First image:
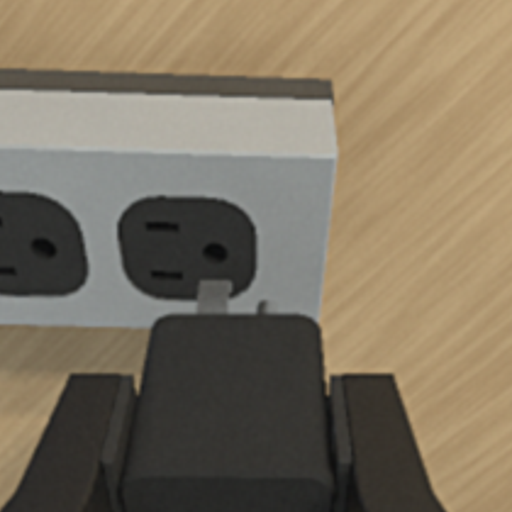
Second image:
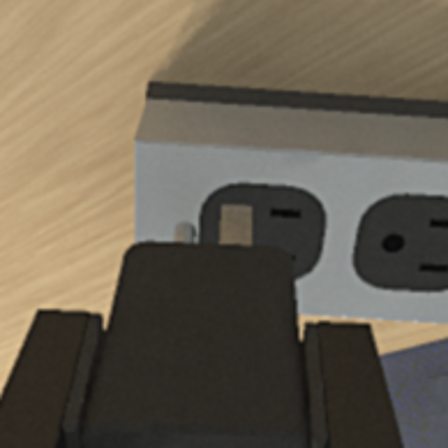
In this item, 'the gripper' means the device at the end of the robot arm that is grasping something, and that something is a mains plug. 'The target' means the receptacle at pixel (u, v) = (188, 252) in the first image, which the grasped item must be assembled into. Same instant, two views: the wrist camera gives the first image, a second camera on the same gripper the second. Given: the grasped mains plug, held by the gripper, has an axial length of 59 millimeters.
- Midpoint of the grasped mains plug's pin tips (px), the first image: (240,307)
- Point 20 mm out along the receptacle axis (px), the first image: (180,312)
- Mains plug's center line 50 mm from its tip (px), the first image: (231,481)
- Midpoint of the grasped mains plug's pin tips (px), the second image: (212,229)
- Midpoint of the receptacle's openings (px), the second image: (261,234)
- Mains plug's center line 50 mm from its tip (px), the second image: (198,428)
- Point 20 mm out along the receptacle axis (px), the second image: (263,288)
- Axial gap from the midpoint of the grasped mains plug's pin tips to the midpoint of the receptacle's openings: 9.6 mm
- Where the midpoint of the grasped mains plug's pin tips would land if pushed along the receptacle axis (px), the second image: (213,206)
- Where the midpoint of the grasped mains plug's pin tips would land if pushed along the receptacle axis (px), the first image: (241,279)

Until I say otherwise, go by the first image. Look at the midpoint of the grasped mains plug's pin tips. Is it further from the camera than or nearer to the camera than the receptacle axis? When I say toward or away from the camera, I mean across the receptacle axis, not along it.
Further

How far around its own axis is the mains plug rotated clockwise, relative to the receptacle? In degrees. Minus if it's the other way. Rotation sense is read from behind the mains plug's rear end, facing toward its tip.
-2

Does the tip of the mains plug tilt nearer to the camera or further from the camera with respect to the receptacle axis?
Further

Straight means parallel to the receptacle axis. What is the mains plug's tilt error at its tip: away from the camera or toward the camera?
The tip is off by 5° away from the camera.

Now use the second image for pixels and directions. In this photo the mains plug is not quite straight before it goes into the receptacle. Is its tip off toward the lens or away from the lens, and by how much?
Toward the lens, 5°

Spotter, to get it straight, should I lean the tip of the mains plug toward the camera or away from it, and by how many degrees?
Away from the camera, 5°
